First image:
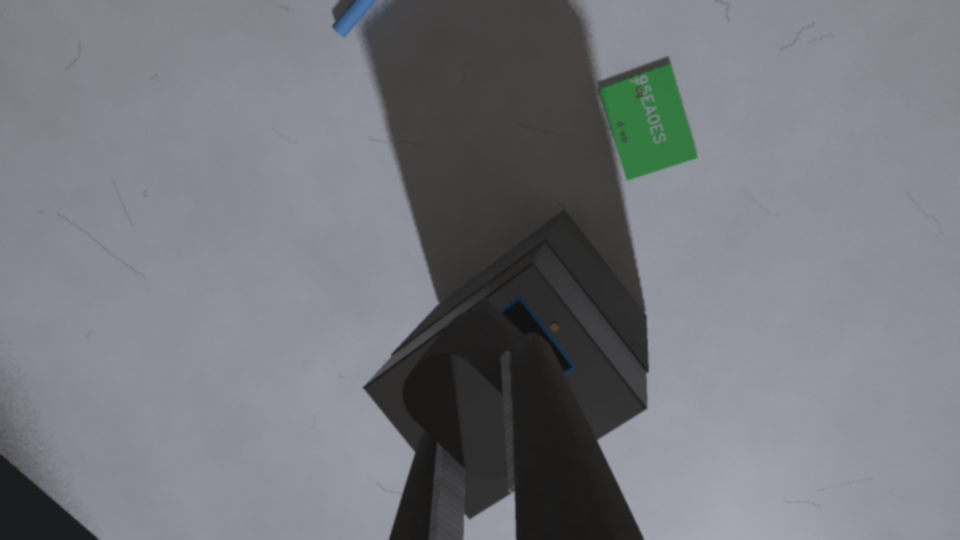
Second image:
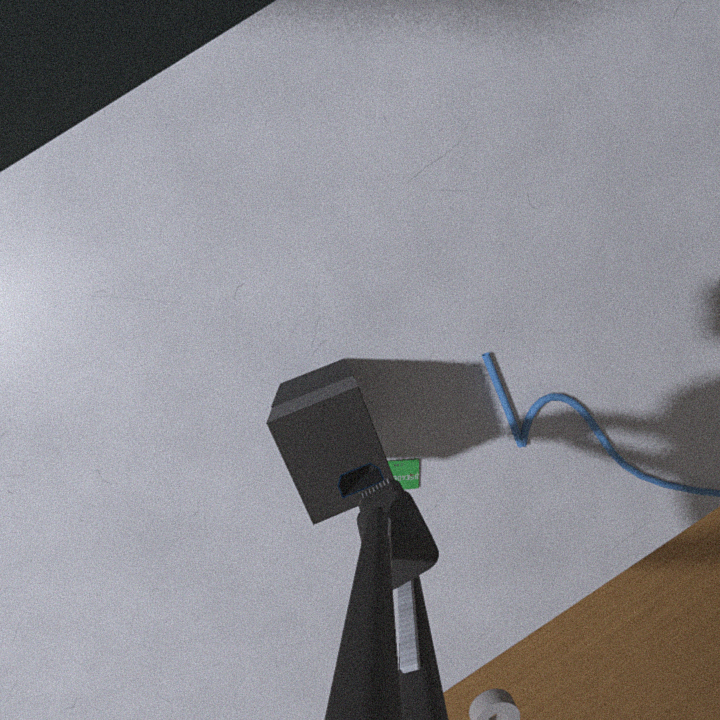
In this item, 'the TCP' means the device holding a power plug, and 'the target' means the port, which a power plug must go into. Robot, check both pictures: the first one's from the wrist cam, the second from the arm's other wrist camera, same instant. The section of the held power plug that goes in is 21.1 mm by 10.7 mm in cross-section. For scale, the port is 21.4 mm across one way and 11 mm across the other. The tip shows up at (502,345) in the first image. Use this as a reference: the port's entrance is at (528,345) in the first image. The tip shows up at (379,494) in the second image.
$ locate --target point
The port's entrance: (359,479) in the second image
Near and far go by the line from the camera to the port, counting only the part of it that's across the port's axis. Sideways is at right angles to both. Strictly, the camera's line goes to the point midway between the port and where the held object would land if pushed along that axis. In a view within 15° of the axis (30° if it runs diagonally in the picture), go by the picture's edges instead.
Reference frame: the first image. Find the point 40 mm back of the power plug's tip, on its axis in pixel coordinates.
(468,415)

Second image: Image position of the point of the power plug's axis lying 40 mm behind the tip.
(403,561)

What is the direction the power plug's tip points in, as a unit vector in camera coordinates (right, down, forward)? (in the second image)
[-0.15, -0.21, 0.97]

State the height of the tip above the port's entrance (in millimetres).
17.7 mm

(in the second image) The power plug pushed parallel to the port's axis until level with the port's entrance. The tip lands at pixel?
(373,475)

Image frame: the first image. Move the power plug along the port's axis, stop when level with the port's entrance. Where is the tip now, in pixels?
(514,321)

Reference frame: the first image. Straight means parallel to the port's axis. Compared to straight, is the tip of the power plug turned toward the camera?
No

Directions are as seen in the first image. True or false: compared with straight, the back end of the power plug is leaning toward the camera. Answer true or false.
true

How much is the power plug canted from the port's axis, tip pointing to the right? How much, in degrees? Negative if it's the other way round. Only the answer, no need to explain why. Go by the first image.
-1

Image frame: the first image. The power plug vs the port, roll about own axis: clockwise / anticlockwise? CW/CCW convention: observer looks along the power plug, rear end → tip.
anticlockwise

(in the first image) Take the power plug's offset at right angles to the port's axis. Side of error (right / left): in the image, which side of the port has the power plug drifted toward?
Left

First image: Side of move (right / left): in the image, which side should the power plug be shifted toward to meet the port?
Right

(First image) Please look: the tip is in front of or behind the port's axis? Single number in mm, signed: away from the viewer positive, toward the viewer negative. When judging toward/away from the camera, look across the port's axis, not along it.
-4.1
